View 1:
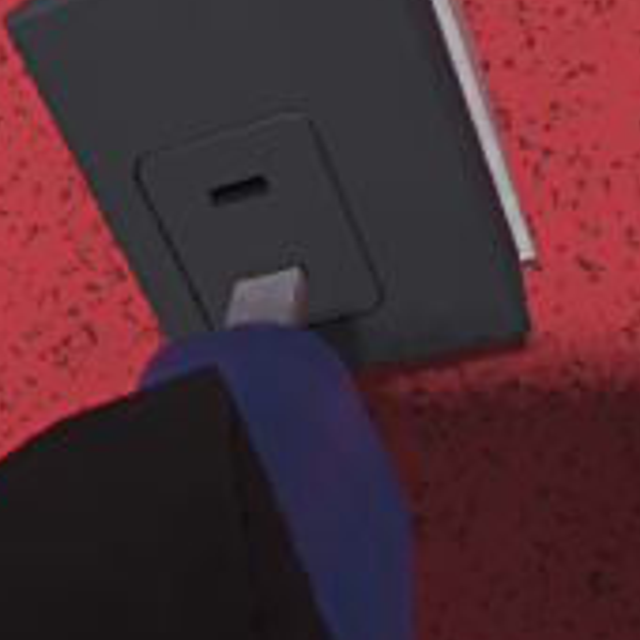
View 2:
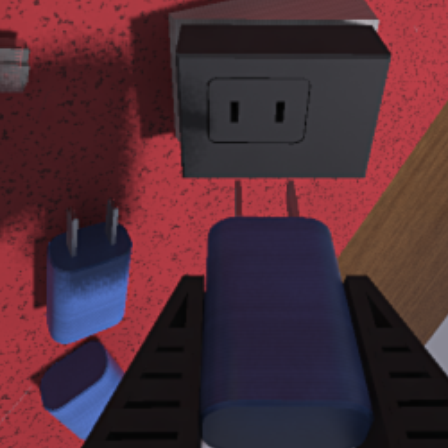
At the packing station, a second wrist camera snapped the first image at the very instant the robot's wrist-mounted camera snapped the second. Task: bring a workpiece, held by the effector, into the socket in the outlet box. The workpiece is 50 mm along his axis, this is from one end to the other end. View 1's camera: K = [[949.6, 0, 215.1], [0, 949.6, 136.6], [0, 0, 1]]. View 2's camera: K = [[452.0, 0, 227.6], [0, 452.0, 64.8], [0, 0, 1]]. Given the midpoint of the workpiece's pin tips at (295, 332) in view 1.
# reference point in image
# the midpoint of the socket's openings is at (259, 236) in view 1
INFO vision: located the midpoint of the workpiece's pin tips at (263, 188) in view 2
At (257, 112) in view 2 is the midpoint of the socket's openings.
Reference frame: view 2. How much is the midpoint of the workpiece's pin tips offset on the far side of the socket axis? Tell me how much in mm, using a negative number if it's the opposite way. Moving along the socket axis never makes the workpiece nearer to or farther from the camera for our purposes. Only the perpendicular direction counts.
+7

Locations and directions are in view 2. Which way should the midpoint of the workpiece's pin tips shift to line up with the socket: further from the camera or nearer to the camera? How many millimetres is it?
Nearer, 7 mm

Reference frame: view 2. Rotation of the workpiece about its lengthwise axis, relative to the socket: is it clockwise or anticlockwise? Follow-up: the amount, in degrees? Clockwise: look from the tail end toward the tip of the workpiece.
Clockwise, 0.2 degrees

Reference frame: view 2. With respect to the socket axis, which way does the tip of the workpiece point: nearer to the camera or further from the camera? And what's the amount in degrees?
Nearer, 0.7 degrees
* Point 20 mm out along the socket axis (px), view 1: (229, 341)
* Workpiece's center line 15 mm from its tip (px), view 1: (277, 446)
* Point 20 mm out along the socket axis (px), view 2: (262, 160)
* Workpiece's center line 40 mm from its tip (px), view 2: (279, 363)
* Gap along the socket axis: 22 mm
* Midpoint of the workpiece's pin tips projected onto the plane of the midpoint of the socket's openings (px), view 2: (257, 133)
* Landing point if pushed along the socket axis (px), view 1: (317, 217)
